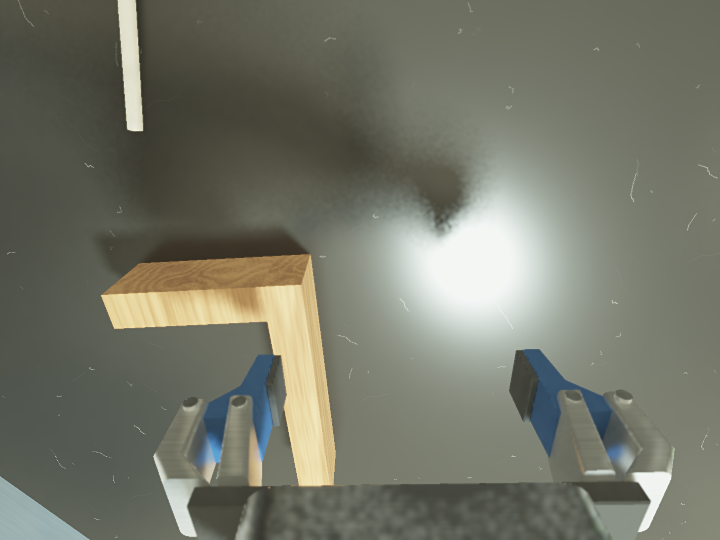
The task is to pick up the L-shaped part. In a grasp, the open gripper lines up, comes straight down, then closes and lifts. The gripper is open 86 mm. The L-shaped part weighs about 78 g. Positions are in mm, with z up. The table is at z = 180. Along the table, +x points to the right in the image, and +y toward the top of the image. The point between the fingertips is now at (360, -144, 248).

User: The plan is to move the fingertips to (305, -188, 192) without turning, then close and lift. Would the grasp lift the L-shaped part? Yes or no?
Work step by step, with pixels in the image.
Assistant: Open fingertips: (210, 368) and (365, 366)
Their height above the table: 12 mm
Way in: clear.
The fingers overlap it by 21 mm from their tips.
Width at the pads: 18 mm
Once gripped, the pads press on it head-on.
Weight: about 78 g
Center of mass: (273, 358), 17 mm horizontally from the middle of where it's gripped
The pads can hold that.
Answer: Yes

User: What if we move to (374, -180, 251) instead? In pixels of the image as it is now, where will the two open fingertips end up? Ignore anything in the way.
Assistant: (323, 447) and (532, 444)

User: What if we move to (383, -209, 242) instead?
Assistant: (346, 476) and (533, 474)

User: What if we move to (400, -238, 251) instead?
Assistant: (384, 534) and (566, 532)

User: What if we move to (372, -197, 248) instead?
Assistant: (322, 469) and (520, 466)

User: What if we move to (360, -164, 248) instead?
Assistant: (288, 413) and (503, 409)

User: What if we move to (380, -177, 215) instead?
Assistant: (341, 382) and (518, 379)

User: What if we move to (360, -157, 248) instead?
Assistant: (287, 400) and (506, 396)

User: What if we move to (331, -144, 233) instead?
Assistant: (221, 349) and (429, 345)
